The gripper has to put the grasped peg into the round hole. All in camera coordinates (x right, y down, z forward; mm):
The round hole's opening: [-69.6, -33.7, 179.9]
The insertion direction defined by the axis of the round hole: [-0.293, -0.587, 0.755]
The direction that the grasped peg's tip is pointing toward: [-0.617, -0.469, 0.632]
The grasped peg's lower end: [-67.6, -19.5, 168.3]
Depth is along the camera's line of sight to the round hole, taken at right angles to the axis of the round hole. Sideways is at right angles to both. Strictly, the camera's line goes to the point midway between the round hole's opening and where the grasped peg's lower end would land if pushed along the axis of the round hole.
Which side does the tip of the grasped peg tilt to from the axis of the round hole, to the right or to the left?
left
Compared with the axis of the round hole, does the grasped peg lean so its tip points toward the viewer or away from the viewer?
away
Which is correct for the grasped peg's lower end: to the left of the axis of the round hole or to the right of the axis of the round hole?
left
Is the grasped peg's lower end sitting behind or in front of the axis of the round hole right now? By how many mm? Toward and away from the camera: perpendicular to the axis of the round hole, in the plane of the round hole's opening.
behind, 4.7 mm
